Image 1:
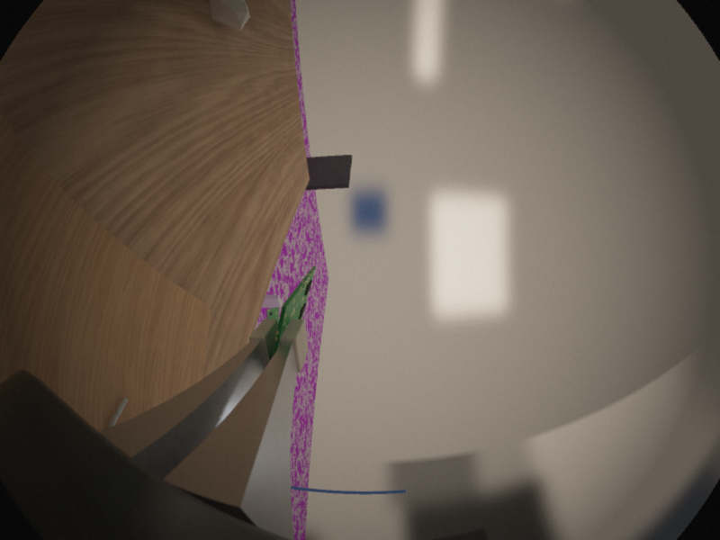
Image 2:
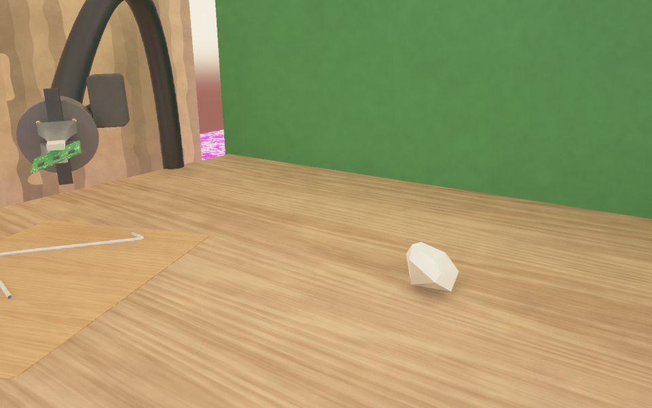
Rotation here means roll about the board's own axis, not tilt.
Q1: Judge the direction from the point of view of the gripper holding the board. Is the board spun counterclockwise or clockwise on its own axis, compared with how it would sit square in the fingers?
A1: clockwise
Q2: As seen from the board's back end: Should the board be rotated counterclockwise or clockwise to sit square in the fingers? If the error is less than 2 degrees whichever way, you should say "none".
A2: counterclockwise
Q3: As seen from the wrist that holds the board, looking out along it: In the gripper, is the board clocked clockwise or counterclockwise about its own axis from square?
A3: clockwise
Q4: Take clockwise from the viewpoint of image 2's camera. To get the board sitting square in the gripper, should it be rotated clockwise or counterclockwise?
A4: clockwise
